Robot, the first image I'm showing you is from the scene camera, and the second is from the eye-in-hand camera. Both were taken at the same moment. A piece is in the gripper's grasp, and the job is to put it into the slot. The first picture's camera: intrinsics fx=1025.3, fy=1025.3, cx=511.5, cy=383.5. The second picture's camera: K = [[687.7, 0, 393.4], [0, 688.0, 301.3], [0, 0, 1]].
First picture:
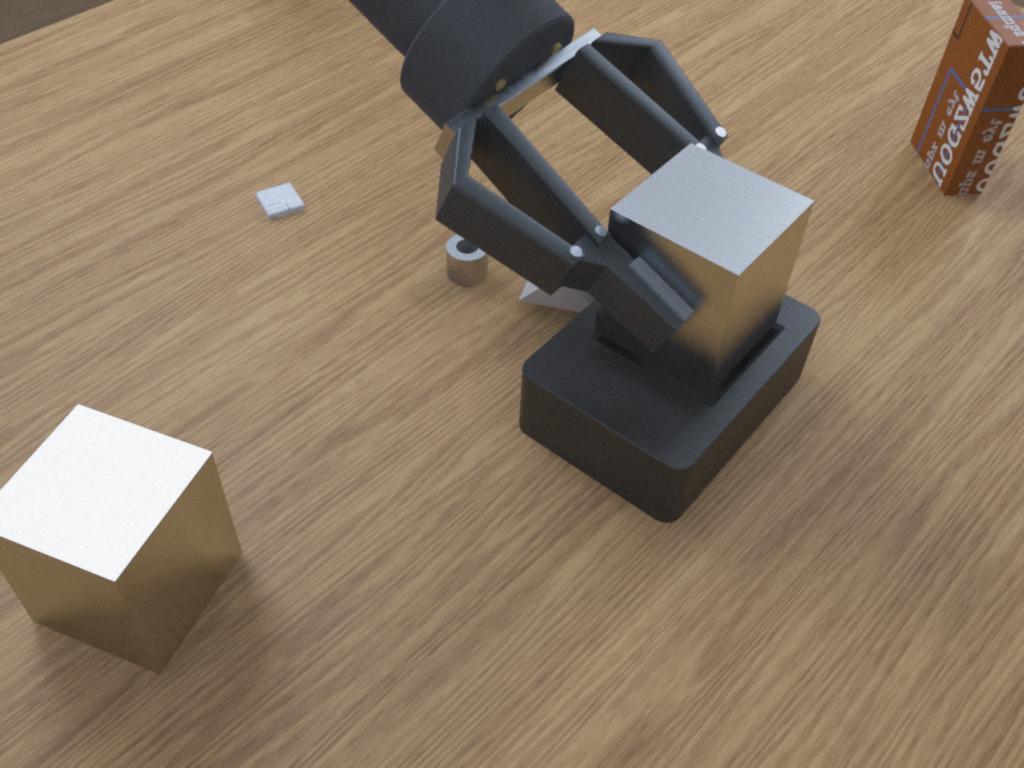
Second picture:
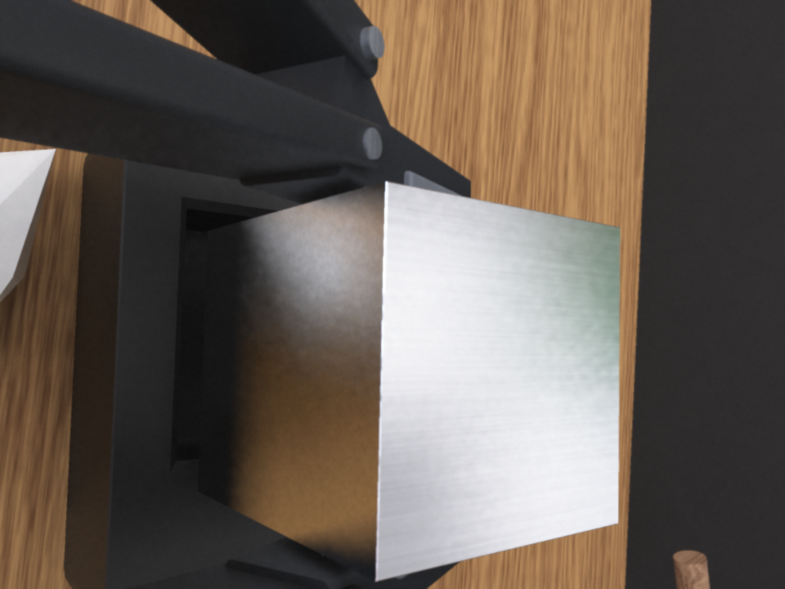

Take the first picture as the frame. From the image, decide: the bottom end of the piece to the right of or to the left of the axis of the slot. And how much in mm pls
Left, 1.8 mm
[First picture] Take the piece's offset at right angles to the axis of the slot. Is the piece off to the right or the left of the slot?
It's off to the left.
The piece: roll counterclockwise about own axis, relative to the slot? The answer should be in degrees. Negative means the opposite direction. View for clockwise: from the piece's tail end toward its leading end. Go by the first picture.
0
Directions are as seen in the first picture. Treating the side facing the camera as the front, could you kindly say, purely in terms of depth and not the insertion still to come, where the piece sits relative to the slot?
In front of it
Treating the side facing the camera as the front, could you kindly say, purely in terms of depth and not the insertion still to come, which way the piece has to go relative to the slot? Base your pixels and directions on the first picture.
Toward the back
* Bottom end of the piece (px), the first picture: [685, 326]
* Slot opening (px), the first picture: [688, 332]
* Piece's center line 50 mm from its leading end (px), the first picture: [707, 231]
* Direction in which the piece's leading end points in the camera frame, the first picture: [-0.03, 0.66, 0.75]
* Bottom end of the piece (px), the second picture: [314, 359]
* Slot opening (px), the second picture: [297, 336]
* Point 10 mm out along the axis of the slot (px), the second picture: [318, 336]
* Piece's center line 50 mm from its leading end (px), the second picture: [463, 371]
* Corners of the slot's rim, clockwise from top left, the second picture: [190, 207], [391, 234], [386, 443], [179, 462]
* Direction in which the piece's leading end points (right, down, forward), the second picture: [-0.61, 0.03, 0.79]
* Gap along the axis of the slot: 7.7 mm
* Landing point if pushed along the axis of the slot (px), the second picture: [298, 358]
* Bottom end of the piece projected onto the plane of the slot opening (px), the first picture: [682, 339]
